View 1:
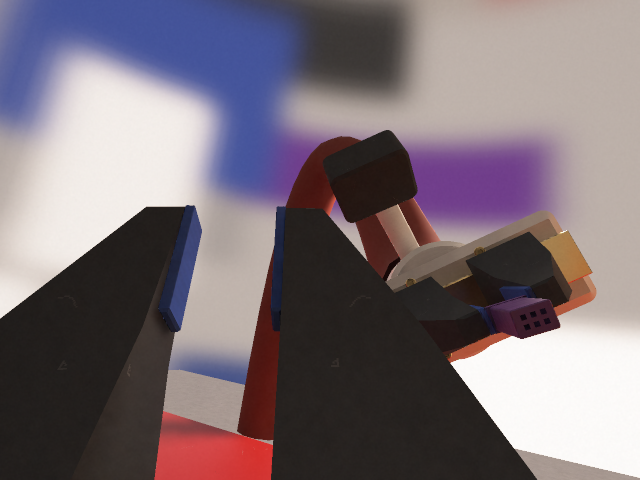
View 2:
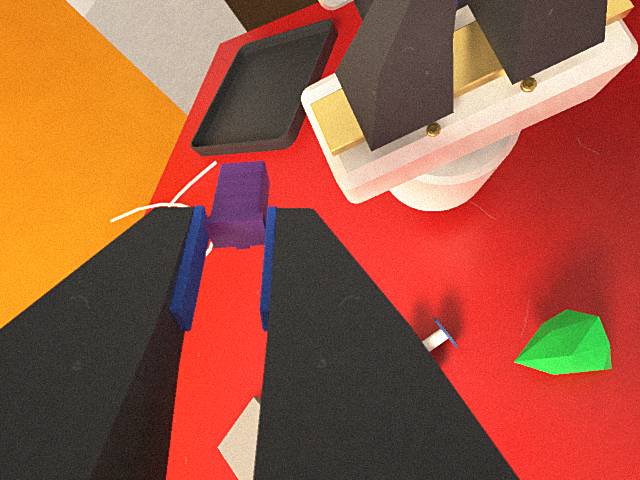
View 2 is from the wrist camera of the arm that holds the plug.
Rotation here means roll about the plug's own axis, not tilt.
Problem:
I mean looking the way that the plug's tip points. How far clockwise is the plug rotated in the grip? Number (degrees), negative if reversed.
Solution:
-7
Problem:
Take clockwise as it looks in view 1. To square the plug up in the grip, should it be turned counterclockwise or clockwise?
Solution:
counterclockwise
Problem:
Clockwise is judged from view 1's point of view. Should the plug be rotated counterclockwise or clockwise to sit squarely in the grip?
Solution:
counterclockwise
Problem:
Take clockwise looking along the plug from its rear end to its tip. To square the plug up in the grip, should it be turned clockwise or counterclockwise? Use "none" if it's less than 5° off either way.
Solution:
clockwise
